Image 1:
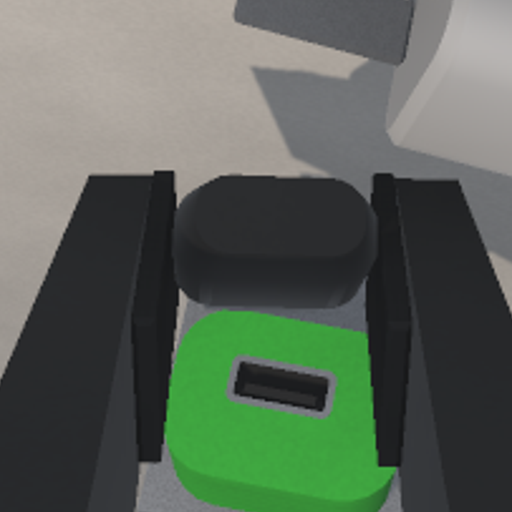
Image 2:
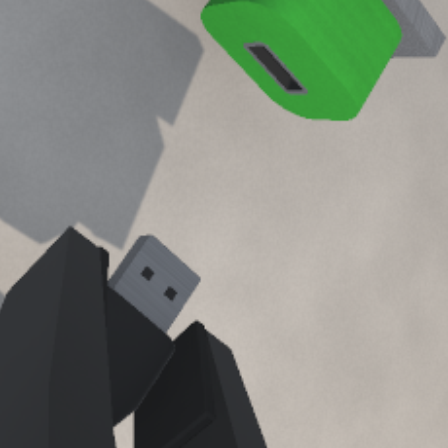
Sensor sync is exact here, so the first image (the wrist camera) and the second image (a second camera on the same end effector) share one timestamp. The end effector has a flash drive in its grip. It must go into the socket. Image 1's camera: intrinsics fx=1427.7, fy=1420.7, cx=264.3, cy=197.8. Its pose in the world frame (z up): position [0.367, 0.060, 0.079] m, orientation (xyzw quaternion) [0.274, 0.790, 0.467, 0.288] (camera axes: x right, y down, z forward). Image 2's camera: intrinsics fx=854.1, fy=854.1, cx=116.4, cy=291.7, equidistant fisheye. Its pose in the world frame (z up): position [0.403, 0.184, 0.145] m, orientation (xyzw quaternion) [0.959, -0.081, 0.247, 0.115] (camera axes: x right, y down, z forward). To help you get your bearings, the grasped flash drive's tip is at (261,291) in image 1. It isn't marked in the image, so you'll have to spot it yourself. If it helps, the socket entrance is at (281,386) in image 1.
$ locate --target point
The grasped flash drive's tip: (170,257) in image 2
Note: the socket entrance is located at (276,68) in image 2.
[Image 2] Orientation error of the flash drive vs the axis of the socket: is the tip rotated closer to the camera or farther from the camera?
Farther
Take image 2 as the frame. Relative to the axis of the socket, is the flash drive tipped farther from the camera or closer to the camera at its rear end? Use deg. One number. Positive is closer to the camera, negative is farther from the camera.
+8.7
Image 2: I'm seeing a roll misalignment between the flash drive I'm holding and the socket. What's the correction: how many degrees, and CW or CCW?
10.6° CW
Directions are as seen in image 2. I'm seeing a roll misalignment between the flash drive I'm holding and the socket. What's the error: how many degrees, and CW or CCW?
10.6° CCW
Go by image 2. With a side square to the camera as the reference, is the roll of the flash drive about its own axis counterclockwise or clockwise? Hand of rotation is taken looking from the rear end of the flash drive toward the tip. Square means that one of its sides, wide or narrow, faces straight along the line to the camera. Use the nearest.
Clockwise
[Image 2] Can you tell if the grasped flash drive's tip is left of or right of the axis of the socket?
Right
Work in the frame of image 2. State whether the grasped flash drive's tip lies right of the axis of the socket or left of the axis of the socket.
Right
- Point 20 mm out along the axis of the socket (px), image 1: (281,338)
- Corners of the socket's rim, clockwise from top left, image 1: (239,360), (330,378), (323,412), (232,394)
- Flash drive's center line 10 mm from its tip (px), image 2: (138,304)
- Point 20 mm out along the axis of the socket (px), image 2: (219,155)
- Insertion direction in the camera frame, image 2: [0.54, -0.83, 0.14]
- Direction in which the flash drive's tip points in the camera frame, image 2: [0.54, -0.79, 0.28]
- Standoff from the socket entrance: 39.8 mm
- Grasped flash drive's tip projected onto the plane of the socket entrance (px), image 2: (287,74)
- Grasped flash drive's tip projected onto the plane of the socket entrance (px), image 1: (266,396)
